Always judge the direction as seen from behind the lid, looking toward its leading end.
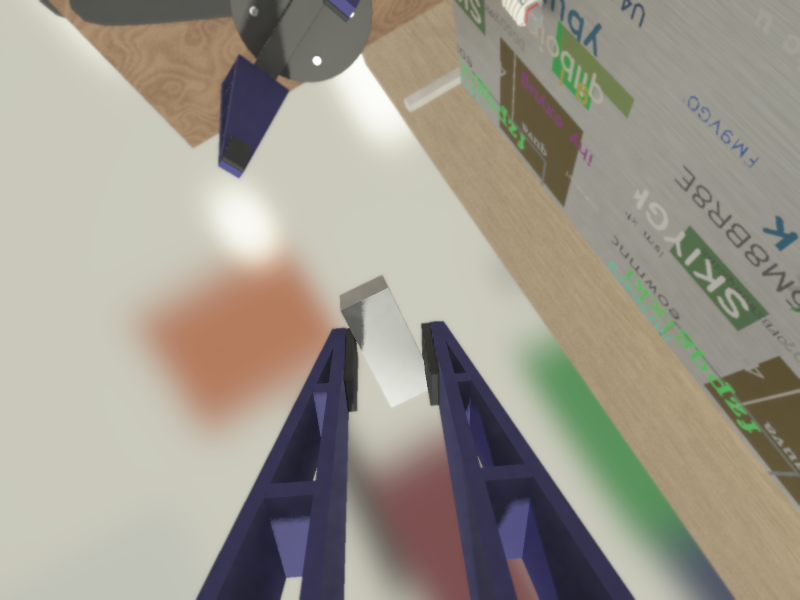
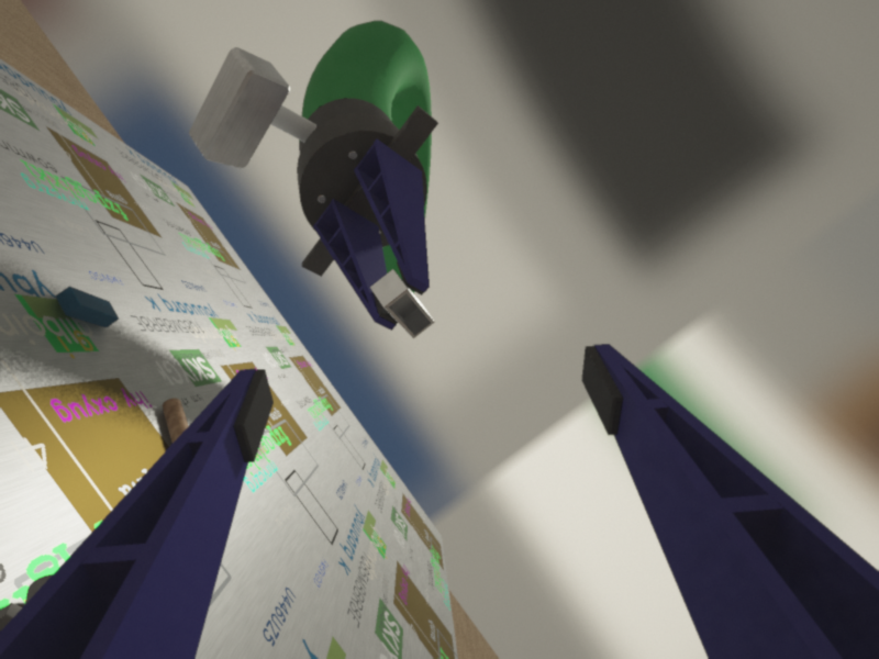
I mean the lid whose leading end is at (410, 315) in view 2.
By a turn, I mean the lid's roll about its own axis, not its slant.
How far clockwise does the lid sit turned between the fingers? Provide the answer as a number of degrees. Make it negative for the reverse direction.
-21.3
